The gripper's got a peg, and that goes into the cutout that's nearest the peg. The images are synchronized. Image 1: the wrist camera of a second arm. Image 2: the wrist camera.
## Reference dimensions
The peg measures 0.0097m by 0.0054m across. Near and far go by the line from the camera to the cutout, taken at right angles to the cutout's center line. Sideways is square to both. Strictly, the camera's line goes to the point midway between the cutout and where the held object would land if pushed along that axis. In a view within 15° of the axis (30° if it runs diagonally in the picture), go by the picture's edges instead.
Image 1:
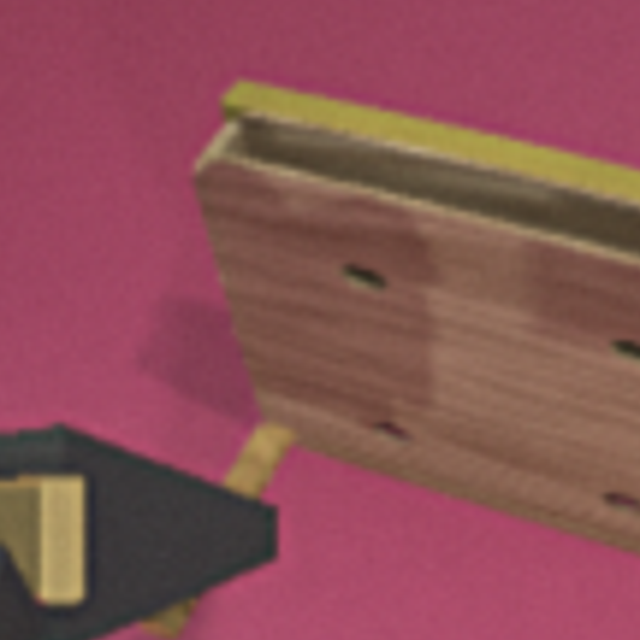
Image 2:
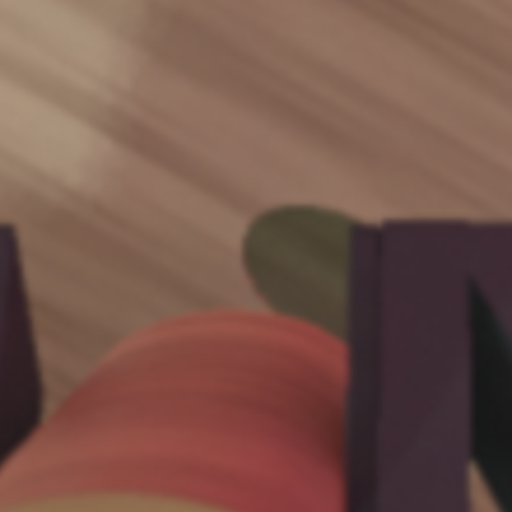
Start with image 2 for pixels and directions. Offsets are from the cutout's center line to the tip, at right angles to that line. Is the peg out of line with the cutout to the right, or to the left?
left
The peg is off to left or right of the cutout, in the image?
Left
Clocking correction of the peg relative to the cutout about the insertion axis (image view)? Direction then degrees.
CW 30 deg
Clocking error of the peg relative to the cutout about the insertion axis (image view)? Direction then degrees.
CCW 30 deg
